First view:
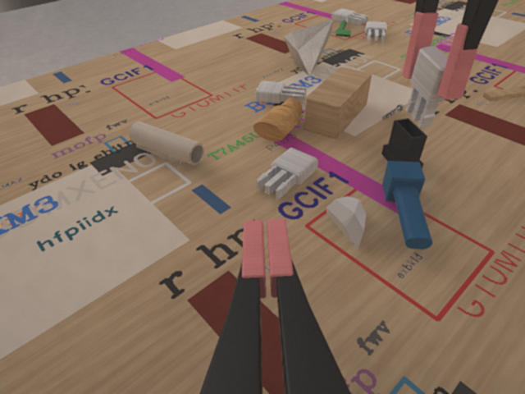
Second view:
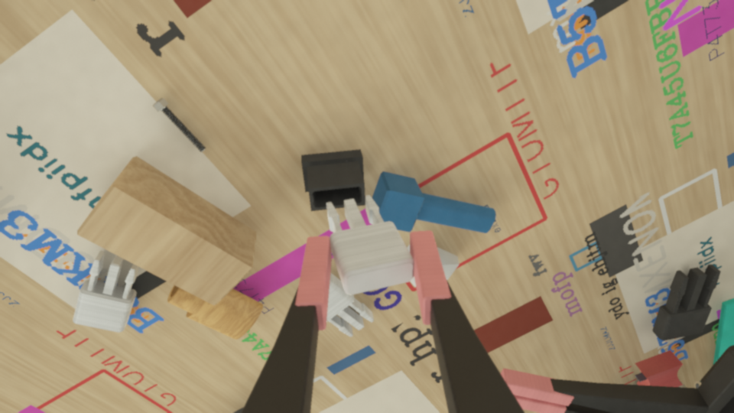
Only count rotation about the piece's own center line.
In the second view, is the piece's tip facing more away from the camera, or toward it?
Away
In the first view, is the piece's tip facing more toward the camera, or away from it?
Away
